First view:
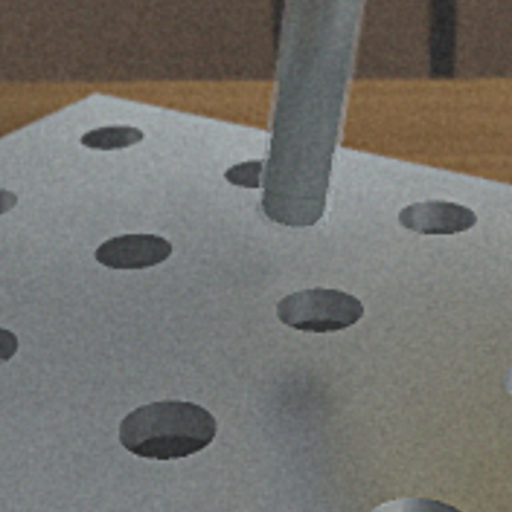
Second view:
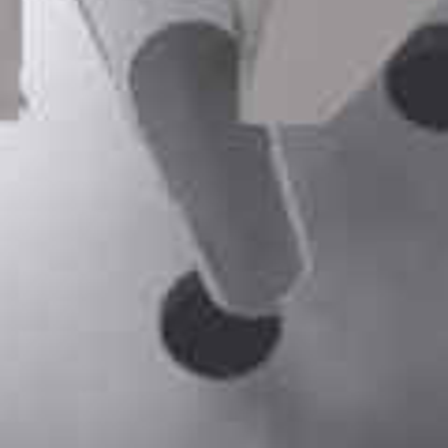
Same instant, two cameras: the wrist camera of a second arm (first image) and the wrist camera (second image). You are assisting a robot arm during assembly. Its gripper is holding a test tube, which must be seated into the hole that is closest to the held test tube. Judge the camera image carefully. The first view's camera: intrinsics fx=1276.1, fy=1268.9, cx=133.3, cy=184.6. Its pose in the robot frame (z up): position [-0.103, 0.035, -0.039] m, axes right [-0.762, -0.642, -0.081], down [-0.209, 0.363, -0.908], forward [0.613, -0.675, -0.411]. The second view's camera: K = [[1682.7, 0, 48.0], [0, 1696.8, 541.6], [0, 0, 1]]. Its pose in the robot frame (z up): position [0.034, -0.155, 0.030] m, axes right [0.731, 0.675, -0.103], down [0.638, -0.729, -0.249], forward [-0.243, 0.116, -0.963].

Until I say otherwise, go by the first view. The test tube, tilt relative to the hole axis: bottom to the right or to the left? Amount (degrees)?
left, 10°
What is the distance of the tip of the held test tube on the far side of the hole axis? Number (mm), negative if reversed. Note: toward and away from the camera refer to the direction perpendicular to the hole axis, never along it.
0.4
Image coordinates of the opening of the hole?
(319, 309)
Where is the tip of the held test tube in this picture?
(290, 219)
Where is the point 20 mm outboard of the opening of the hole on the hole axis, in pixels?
(316, 189)
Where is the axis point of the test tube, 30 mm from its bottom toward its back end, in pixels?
(321, 23)
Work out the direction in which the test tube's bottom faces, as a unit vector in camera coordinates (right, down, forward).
[-0.09, 0.91, 0.42]
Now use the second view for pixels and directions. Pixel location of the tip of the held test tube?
(258, 269)
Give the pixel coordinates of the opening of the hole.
(220, 320)
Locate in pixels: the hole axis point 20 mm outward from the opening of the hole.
(219, 240)
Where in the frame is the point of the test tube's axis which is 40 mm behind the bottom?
(176, 50)
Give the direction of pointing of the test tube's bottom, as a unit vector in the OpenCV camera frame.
[0.27, 0.25, 0.93]
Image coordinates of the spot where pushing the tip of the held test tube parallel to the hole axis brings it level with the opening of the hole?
(256, 328)
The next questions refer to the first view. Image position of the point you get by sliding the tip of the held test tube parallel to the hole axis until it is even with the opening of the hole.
(294, 308)
